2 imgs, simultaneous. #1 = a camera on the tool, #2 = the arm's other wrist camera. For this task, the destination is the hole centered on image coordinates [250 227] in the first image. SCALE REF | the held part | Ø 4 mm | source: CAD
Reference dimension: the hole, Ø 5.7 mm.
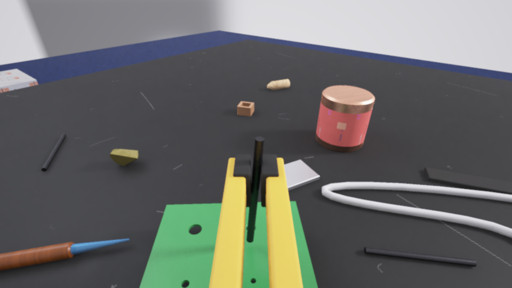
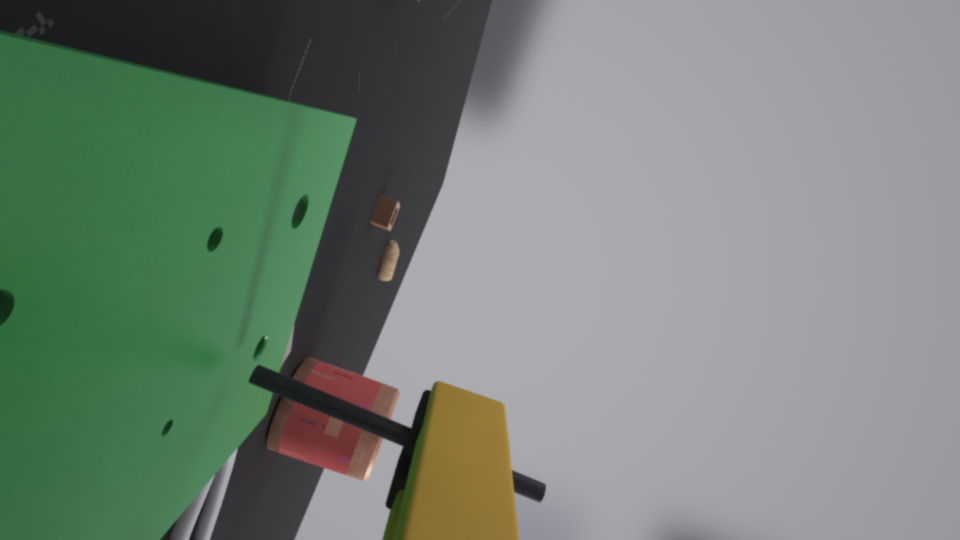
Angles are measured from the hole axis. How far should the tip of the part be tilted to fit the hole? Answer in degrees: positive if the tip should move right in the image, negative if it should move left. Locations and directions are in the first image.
+4°
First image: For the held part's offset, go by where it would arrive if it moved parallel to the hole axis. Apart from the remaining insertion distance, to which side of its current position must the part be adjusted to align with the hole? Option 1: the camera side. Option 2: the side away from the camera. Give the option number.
2
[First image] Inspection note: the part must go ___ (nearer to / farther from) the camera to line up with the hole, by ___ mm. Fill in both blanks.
Farther from, 12.2 mm
